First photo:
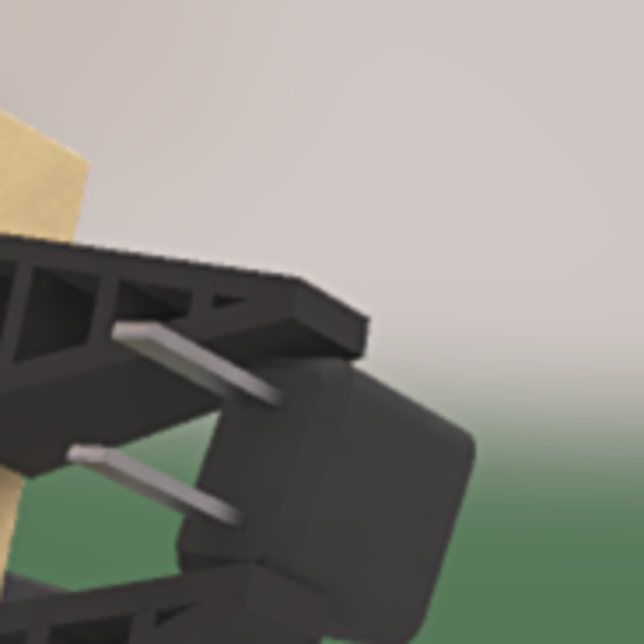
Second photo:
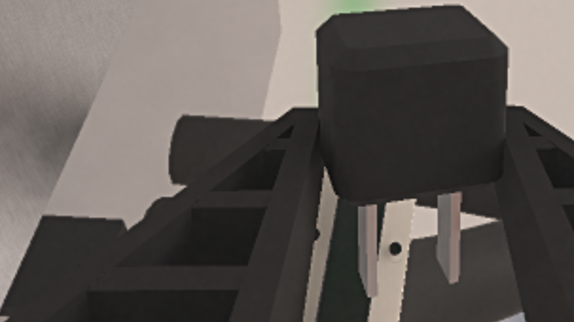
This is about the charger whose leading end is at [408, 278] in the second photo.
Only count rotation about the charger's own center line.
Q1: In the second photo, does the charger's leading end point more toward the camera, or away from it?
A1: away
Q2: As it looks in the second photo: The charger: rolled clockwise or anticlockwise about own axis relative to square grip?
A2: anticlockwise
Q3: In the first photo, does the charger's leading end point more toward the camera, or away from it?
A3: toward
